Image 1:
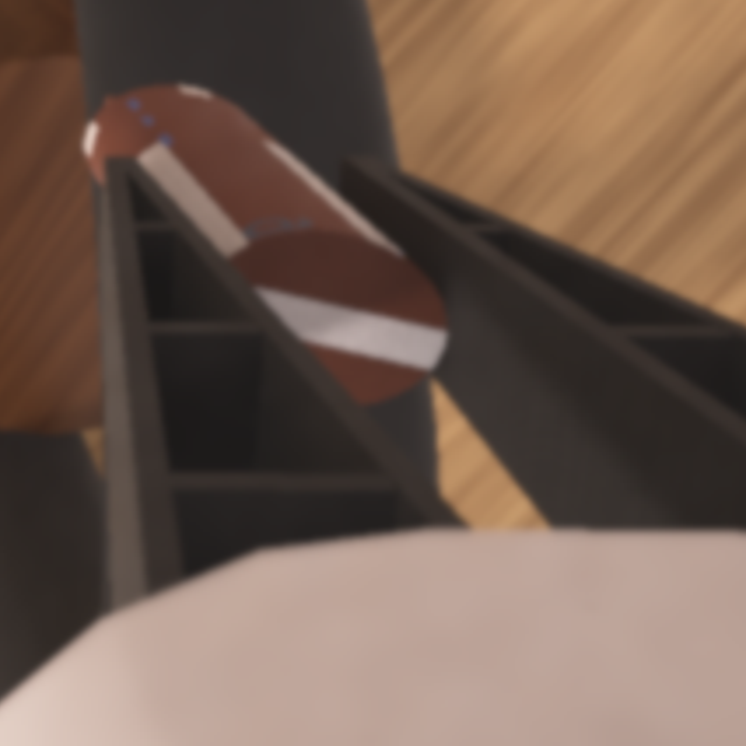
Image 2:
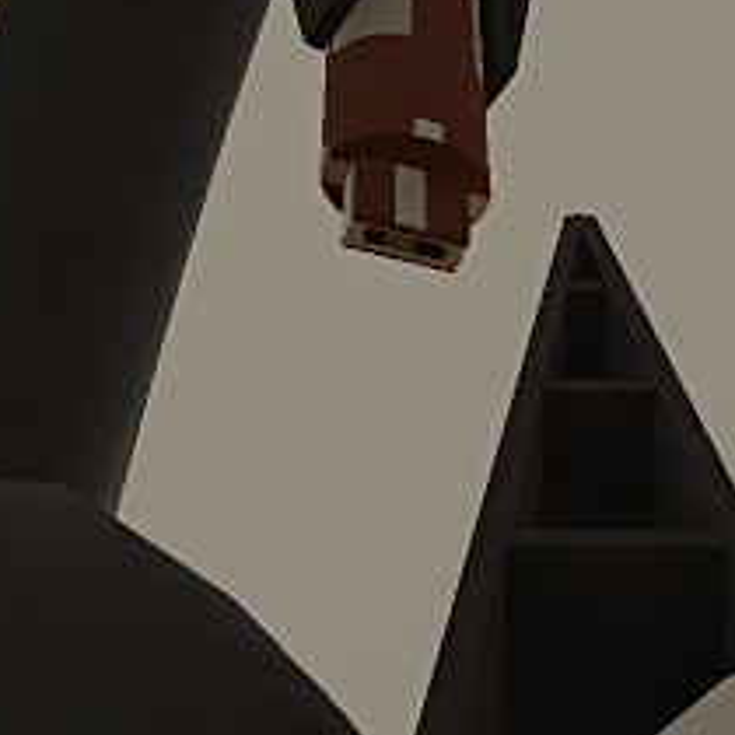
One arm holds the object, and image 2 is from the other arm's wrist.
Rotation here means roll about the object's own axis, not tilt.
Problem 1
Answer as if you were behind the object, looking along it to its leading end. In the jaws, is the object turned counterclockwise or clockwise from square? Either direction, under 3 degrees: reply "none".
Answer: clockwise

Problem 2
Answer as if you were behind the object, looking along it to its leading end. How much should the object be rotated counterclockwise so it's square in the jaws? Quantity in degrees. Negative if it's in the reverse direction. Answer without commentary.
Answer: 14
